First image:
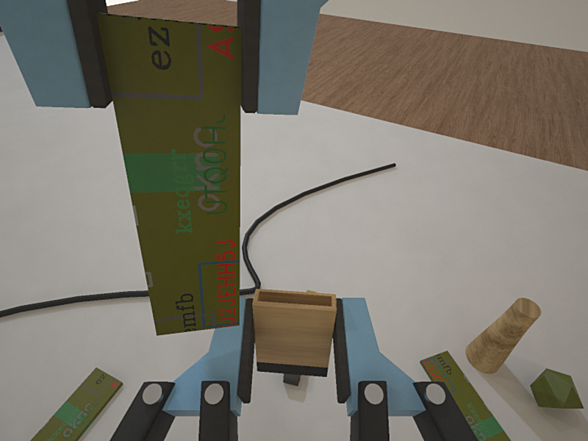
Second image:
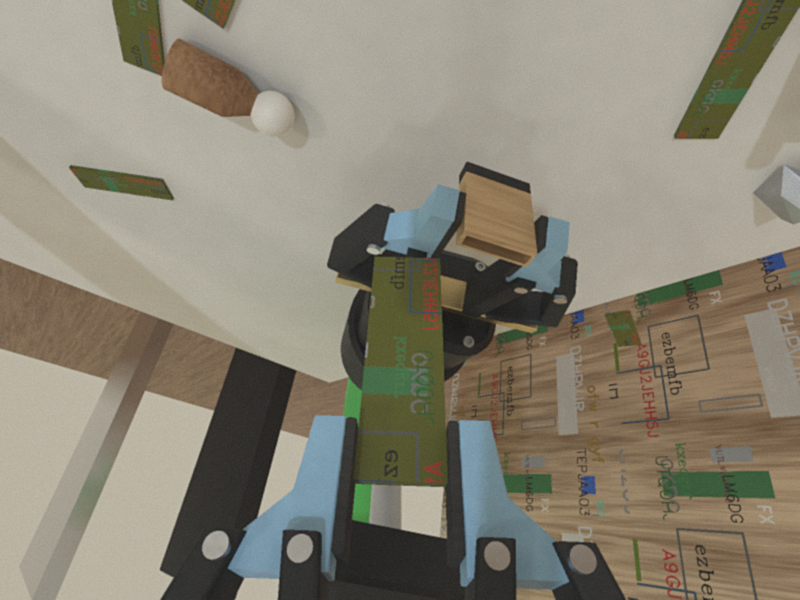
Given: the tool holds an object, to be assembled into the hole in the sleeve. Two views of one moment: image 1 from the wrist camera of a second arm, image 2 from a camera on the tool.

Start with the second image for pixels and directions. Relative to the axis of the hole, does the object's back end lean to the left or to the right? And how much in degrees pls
5° right
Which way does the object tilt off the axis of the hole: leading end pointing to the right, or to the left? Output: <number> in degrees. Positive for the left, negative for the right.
+5
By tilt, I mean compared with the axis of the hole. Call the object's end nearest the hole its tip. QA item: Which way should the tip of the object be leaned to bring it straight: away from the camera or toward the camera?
The tip should be leaned 2° toward the camera.
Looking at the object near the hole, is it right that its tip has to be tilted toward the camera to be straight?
Yes
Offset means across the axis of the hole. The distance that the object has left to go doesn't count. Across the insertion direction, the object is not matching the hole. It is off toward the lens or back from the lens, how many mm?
Back from the lens, 4.1 mm.
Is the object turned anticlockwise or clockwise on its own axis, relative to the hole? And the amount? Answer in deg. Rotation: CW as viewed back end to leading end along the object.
18° anticlockwise
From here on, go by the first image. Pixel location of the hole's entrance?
[294, 298]
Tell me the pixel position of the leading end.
[199, 326]
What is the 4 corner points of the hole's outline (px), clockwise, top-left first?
[259, 291], [331, 296], [332, 306], [257, 301]
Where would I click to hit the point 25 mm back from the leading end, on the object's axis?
[192, 247]
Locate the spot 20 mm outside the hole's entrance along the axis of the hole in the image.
[296, 243]
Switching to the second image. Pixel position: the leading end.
[407, 260]
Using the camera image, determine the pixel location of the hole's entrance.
[496, 250]
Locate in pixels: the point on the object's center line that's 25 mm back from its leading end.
[405, 325]
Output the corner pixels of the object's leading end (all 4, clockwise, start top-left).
[374, 256], [440, 258], [439, 264], [375, 262]
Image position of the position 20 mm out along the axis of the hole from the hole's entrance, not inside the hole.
[498, 303]
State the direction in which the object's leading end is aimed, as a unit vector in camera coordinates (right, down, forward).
[0.03, -0.77, 0.64]
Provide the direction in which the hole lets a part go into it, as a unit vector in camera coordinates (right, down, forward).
[0.11, -0.79, 0.60]
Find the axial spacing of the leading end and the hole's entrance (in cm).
0.18
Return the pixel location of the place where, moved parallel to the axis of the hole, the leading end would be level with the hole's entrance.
[407, 255]
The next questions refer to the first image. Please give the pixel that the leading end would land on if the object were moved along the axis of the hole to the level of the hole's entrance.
[200, 331]
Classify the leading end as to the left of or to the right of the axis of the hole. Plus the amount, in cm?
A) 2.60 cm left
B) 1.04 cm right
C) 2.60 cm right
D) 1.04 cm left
A
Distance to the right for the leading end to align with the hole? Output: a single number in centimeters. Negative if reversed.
+2.60
